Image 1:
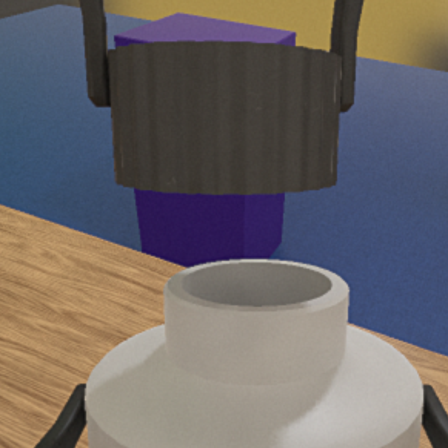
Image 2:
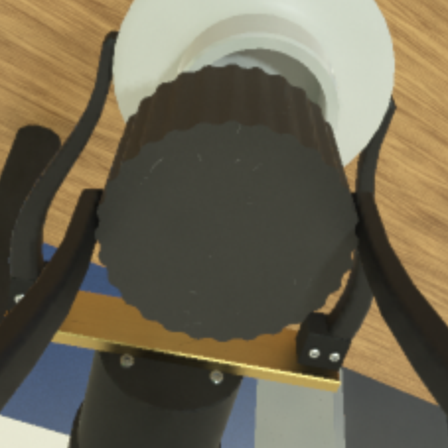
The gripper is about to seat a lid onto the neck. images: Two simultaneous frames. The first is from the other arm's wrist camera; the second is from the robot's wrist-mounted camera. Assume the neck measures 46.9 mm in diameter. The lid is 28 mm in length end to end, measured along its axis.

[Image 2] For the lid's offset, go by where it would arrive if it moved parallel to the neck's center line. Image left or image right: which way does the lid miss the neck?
Image left
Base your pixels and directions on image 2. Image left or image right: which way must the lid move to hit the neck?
Image right
